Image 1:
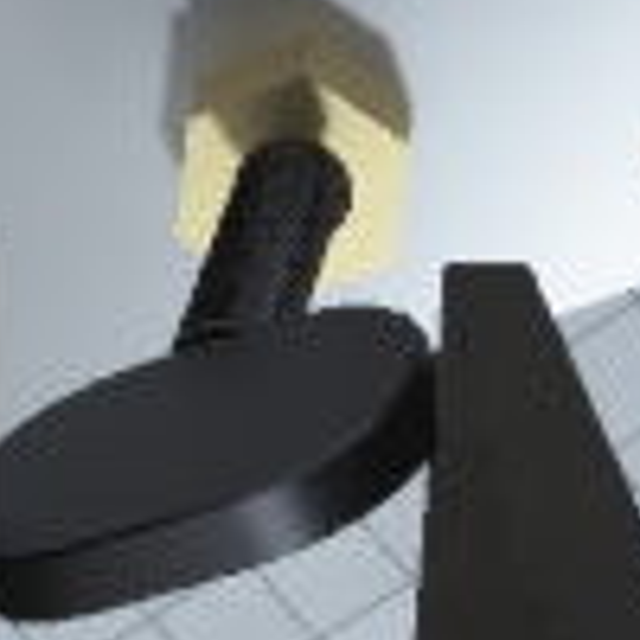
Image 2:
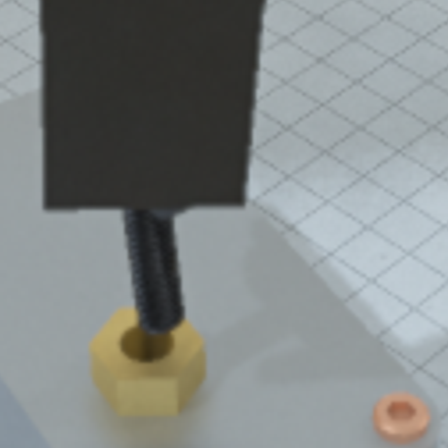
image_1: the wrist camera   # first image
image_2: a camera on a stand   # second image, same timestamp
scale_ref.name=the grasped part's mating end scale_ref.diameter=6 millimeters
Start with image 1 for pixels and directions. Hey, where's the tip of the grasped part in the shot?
x=289, y=189

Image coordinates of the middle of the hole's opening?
x=292, y=192

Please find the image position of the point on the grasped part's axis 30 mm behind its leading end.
x=187, y=477

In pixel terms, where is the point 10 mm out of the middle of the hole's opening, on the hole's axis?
x=282, y=268

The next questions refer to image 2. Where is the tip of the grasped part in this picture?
x=161, y=319

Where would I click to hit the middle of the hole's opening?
x=147, y=342

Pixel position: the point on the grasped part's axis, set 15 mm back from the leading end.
x=148, y=220

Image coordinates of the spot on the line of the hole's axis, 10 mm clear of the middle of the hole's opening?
x=144, y=283

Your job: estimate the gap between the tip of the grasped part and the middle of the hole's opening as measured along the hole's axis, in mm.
3.8 mm

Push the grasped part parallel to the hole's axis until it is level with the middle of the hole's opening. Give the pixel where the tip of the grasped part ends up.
x=162, y=341

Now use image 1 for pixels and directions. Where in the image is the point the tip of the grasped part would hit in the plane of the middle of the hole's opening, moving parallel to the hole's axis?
x=293, y=161

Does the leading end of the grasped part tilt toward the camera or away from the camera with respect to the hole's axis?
Toward

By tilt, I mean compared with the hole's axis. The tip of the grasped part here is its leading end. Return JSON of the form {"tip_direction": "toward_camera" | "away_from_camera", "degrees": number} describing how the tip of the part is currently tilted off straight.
{"tip_direction": "toward_camera", "degrees": 4}

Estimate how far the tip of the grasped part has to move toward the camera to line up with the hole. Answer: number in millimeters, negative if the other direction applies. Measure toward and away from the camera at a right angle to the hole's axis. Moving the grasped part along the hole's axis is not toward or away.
-1.8

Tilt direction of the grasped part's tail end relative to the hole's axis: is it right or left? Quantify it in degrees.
Left, 5°
